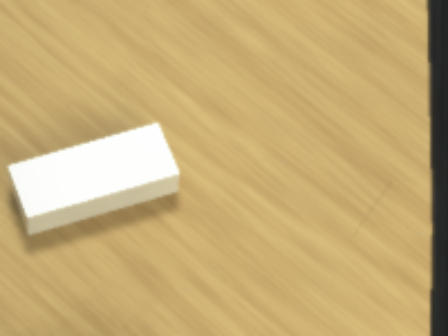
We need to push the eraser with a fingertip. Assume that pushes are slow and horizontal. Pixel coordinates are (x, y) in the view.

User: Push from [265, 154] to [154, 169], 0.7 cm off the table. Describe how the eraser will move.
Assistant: It slides along with almost no turn.
